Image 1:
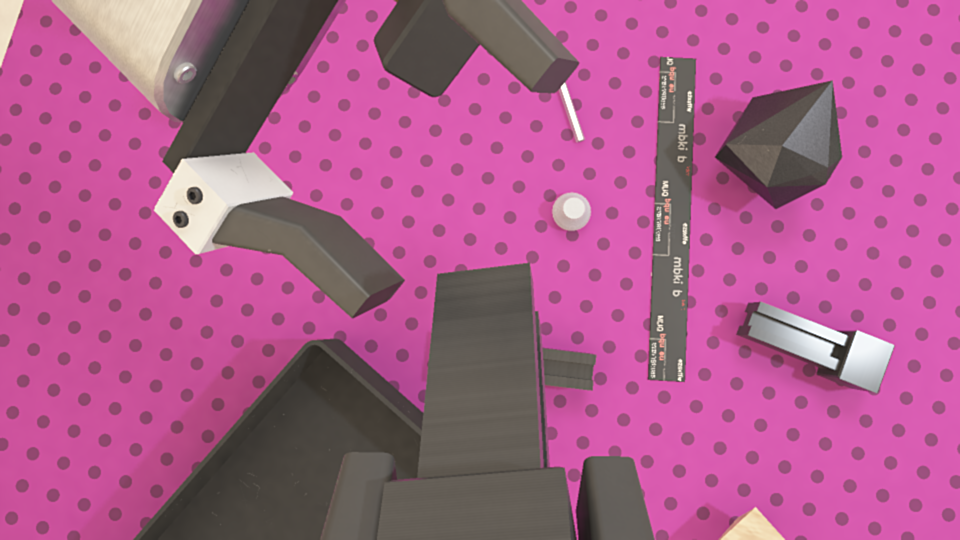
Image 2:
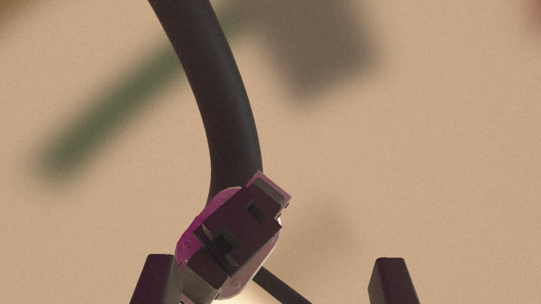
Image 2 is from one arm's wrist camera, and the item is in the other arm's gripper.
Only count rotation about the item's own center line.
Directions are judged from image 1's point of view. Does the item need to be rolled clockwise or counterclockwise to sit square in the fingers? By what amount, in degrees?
clockwise, 10°
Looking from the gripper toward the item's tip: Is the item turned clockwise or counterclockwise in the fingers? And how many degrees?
counterclockwise, 10°
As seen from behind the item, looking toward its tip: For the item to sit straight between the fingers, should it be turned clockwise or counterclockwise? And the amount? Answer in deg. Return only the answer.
clockwise, 10°
